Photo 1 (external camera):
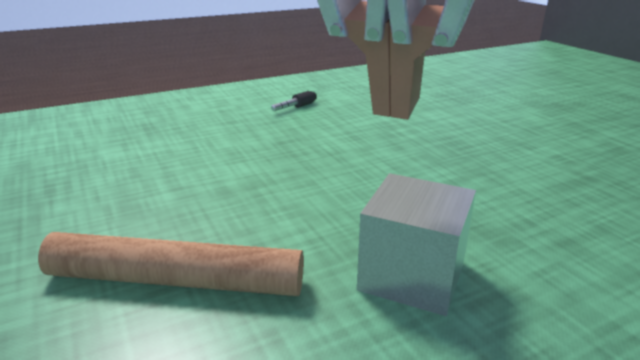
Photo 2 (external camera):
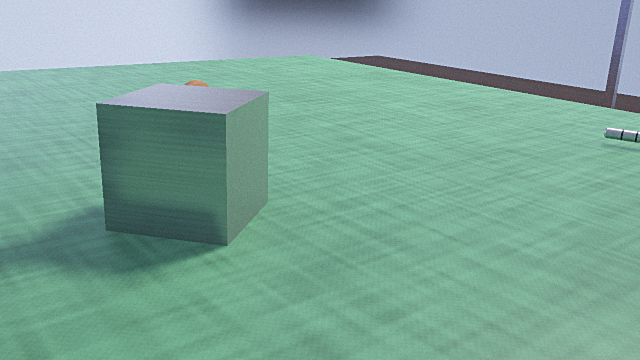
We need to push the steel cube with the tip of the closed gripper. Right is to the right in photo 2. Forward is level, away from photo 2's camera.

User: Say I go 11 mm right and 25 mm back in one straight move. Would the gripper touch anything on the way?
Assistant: No.
